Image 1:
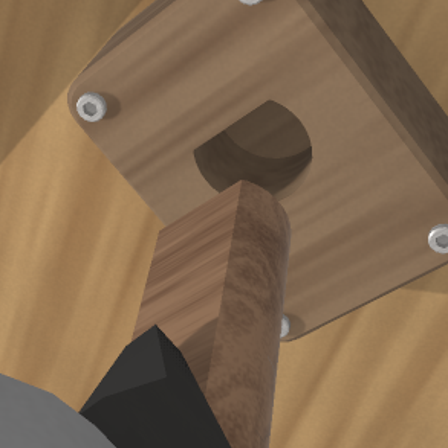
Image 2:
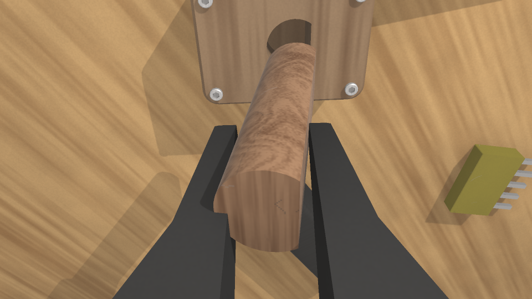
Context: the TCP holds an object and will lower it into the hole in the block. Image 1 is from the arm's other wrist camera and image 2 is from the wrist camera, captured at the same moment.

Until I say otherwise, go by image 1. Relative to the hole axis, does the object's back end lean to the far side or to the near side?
far side

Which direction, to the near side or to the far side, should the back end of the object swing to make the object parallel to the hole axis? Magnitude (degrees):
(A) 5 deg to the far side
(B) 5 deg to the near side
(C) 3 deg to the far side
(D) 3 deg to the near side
B

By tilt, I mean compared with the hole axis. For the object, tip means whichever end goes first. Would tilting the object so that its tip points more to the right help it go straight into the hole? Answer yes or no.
yes

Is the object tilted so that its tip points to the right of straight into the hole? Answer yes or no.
no

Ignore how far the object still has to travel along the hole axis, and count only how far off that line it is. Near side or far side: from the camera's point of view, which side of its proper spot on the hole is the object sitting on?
Far side

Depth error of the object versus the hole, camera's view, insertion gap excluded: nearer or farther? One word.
farther

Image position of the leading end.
(224, 230)

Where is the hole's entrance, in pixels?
(251, 151)

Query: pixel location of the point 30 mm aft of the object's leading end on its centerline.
(199, 369)

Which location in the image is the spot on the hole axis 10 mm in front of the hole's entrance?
(239, 178)

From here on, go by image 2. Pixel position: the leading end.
(296, 73)

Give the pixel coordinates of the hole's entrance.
(294, 47)

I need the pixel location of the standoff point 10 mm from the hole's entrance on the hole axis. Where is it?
(296, 57)

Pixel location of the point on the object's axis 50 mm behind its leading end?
(277, 168)

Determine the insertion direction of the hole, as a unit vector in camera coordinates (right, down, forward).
[-0.03, -0.57, 0.82]

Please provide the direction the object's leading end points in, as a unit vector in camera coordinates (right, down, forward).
[0.15, -0.56, 0.81]

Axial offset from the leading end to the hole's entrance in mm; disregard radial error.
24.9 mm

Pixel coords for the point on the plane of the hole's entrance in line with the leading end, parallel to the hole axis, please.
(290, 46)

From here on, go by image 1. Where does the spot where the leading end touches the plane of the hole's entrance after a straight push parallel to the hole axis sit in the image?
(255, 159)

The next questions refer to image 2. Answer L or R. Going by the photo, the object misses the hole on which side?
L

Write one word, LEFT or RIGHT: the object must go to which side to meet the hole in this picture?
RIGHT
